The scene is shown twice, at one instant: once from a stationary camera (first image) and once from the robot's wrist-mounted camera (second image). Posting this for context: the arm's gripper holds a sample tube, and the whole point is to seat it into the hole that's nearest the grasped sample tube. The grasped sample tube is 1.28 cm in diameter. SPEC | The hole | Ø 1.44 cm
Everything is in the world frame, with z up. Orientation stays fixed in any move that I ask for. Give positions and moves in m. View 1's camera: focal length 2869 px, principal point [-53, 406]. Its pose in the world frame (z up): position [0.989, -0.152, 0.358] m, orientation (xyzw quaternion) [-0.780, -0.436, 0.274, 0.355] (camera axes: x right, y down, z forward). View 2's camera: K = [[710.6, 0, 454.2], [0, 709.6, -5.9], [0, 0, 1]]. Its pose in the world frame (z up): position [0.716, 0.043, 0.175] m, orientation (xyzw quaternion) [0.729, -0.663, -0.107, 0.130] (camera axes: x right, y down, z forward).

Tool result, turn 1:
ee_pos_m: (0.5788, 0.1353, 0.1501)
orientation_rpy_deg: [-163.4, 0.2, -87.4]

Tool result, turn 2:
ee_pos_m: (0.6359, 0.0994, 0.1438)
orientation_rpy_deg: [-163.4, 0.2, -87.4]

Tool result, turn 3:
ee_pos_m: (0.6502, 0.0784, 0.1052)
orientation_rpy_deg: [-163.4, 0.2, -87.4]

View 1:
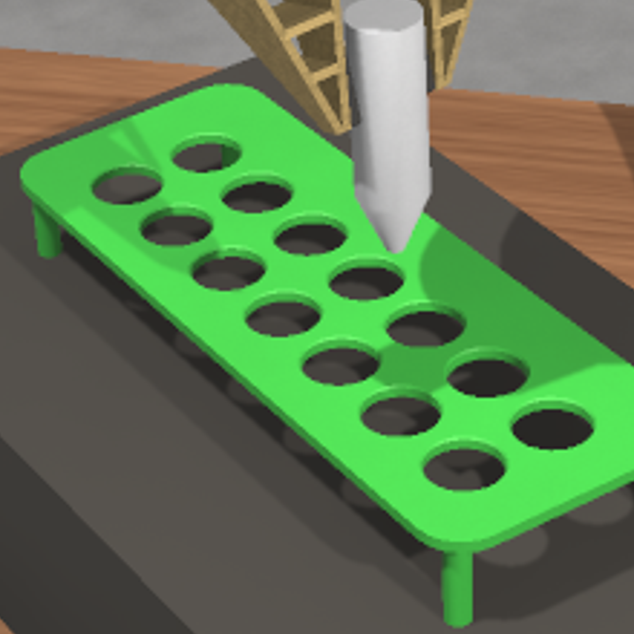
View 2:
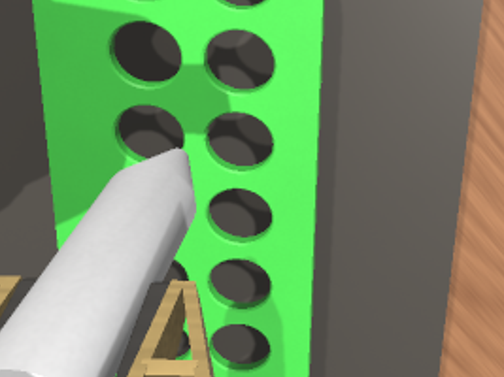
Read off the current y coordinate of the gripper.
0.0784 m
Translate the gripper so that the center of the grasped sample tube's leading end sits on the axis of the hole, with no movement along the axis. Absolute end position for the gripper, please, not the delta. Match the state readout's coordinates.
(0.6502, 0.0784, 0.1052)
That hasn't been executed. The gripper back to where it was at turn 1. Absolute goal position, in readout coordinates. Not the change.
(0.5788, 0.1353, 0.1501)
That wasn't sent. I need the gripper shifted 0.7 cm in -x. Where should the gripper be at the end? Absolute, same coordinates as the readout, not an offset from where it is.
(0.6432, 0.0784, 0.1052)
